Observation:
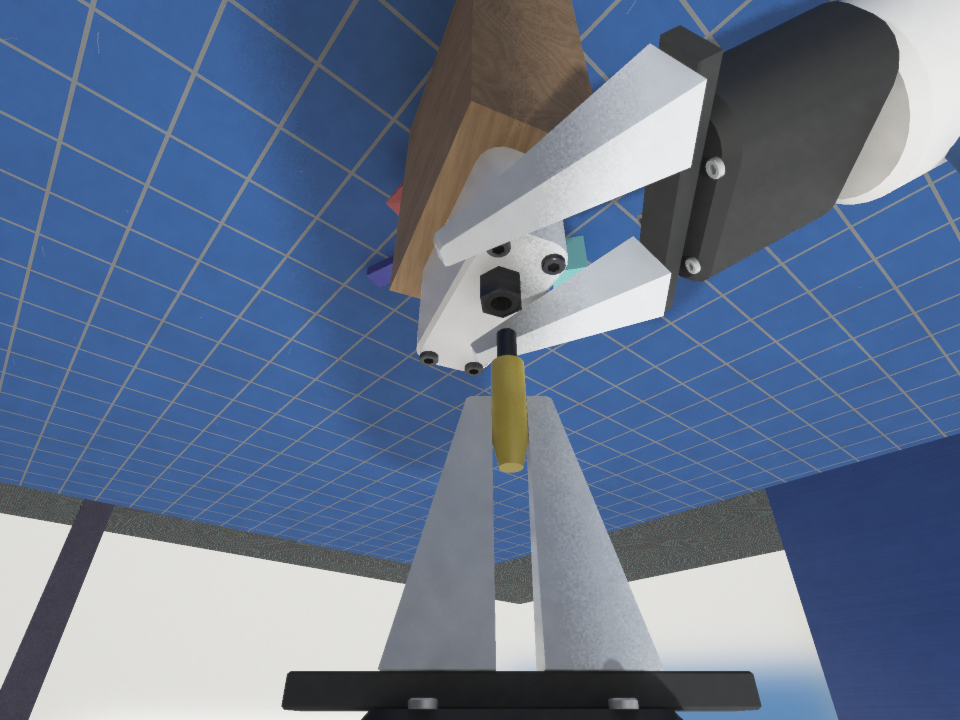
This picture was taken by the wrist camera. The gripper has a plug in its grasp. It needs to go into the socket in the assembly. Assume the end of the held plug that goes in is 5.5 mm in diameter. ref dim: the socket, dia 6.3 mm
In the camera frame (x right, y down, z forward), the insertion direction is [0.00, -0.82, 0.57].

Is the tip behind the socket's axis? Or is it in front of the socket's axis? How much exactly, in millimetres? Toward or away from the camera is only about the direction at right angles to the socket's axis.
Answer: 0 mm

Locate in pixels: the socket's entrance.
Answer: (501, 303)

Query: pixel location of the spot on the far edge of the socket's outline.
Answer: (501, 310)

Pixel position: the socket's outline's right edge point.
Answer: (512, 303)

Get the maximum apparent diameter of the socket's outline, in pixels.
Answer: 22 px

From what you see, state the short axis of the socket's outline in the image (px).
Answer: 14 px

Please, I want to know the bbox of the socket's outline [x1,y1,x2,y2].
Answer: [490, 296, 512, 310]

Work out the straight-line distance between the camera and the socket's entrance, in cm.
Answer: 15.5 cm

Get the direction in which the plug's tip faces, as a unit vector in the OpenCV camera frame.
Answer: [0.00, -0.82, 0.57]

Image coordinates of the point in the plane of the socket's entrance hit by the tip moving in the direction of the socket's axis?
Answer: (505, 303)

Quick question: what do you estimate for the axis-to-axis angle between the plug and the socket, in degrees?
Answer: 0°
